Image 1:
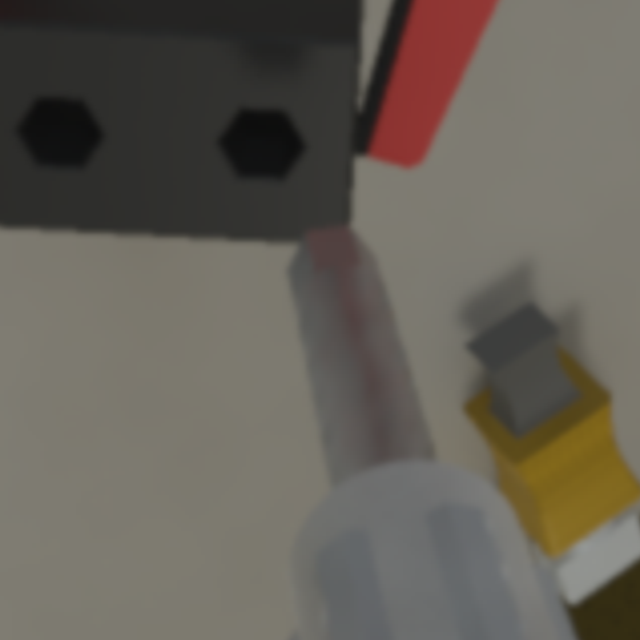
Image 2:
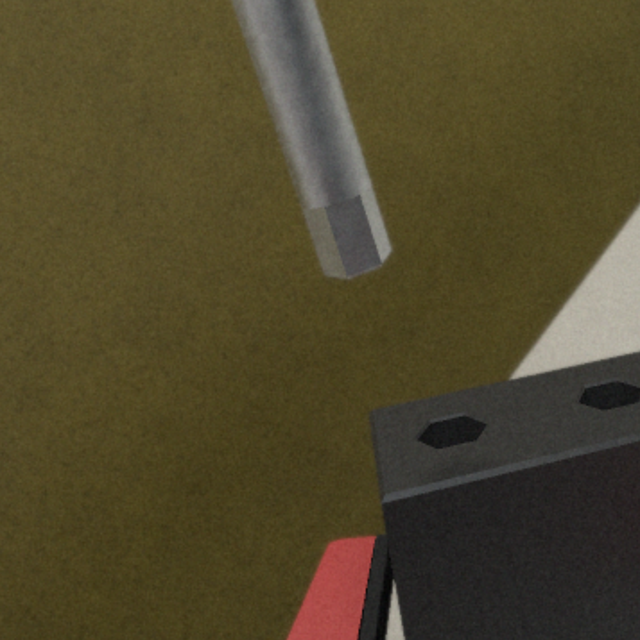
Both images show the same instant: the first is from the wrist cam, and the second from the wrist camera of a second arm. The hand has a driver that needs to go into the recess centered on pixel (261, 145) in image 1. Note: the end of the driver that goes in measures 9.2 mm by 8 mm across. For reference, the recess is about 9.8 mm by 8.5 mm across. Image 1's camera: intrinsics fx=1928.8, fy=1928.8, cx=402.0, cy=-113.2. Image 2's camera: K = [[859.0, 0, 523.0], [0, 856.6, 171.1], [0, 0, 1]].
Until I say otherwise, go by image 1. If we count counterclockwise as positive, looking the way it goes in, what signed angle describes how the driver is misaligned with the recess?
8°

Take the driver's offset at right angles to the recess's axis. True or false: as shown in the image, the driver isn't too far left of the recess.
True

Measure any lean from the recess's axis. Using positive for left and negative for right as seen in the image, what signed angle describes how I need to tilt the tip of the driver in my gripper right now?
-8°

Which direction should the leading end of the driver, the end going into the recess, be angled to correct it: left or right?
right

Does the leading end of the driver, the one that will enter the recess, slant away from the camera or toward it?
away

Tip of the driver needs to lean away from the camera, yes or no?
No

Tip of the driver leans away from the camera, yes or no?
Yes
